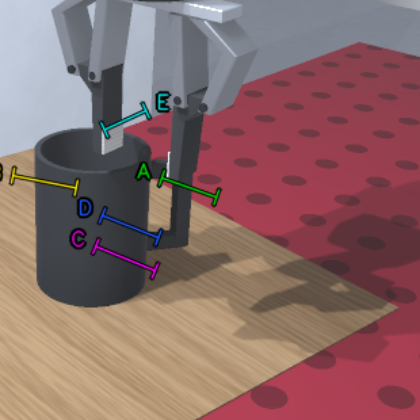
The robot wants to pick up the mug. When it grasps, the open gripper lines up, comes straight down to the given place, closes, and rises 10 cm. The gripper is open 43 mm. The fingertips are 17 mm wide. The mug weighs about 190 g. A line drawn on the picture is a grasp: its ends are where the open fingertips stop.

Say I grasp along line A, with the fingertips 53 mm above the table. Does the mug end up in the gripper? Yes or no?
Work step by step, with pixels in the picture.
Open fingertips: [161, 177] and [216, 197]
Way in: clear.
The fingers overlap it by 24 mm from their tips.
They only catch its edge, so the first finger pushes it aside.
Answer: No
